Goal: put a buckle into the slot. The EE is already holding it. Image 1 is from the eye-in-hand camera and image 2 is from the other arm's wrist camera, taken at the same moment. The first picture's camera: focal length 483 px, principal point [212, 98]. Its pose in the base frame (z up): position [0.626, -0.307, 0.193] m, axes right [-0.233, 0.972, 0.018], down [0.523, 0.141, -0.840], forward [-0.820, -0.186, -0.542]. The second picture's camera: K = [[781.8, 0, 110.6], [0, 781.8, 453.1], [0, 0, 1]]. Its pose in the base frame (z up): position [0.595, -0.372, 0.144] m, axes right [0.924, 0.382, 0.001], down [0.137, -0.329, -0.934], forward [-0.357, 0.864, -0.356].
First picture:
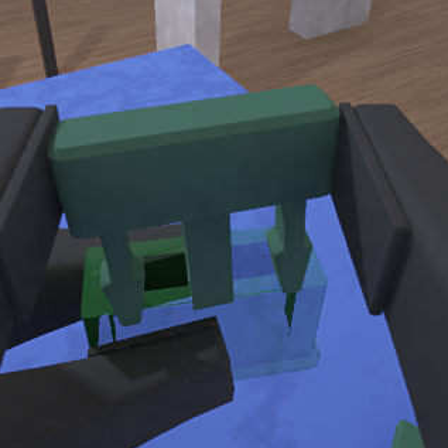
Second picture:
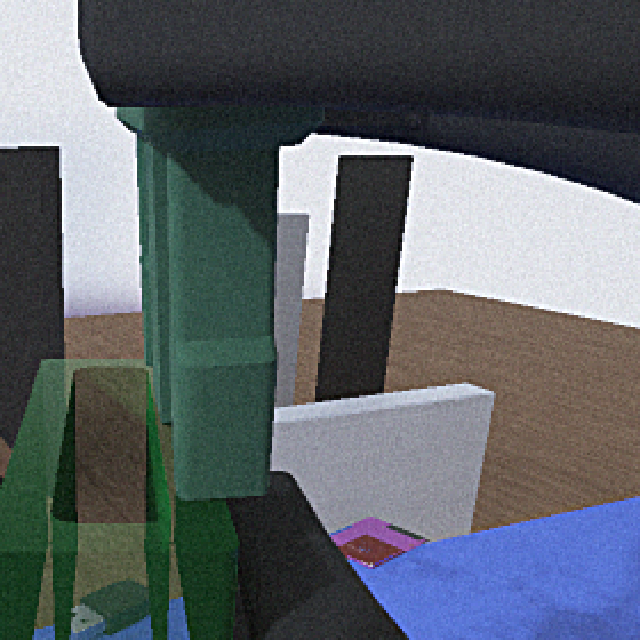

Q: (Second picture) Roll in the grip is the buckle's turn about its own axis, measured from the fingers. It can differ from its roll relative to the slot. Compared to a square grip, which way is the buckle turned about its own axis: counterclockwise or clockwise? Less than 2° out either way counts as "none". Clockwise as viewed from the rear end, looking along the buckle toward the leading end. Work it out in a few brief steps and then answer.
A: Across its leading end, its midline runs from [157, 413] to [229, 408]
Square in the fingers, that would run from [157, 410] to [230, 410]
So it's rolled about 9° counterclockwise
Answer: counterclockwise
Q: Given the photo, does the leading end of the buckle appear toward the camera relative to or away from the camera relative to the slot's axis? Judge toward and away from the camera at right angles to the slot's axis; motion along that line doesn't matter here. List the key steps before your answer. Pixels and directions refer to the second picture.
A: The second picture: leading end at [193, 410], slot at [111, 424]
The first picture: leading end at [210, 293], slot at [203, 265]
Let g be the gap along the axis, d the offset away from the second picture's camera, and s the offset to the right in the second picture
s ≈ 6.2 mm
In the second picture it looks 1.1 mm out along the axis: 0.94 g + 0.33 d - 0.02 s = 1.1
In the first picture it looks 1.2 mm across the axis (right is positive): 1.0 d + 0.08 s = 1.2
Solving: g = 1.1 mm, d = 0.7 mm
Answer: away
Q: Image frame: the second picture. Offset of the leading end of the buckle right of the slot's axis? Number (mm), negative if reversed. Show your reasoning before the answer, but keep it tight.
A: Leading end at [193, 410], slot at [111, 424]
Gap along the axis ≈ 1.0 mm
Pushed straight in, it lands at [193, 423]
Its miss has a component of 81.9 px right
Scale that way ≈ 13.12 px/mm
Offset = 81.9 / 13.12 = 6.2 mm
Answer: 6.2
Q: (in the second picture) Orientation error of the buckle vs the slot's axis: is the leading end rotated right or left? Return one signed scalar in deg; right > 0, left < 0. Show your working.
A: Leading end at [193, 410]
10 mm back along its center line: [191, 279]
If it were straight, that would be at [198, 277]
The difference has a component of 7.4 px left
At about 14.13 px/mm, that's 7.4 / 14.13 = 0.5 mm
Its rear end leans asin(0.5 / 10) = 3° that way, so its leading end points right
Answer: 3
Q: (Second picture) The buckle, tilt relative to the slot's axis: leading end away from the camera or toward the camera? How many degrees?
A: away, 3°
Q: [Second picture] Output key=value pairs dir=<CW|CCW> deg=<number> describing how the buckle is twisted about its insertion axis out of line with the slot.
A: dir=CCW deg=2
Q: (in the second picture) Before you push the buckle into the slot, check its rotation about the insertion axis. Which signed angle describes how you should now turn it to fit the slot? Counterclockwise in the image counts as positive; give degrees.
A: -2°
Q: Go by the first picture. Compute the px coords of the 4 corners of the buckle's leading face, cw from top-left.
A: [119, 297], [291, 263], [302, 290], [120, 327]
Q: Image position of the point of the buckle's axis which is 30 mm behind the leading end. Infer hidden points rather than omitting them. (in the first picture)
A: [198, 139]
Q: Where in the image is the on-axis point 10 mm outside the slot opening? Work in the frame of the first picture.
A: [203, 224]
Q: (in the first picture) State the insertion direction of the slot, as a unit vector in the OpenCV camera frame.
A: [-0.01, 0.84, 0.54]
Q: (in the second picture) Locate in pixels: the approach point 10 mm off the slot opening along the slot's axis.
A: [111, 292]
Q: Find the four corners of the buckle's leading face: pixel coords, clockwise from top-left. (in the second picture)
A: [144, 356], [202, 353], [270, 494], [178, 500]
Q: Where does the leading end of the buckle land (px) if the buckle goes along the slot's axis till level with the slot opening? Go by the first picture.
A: [210, 297]
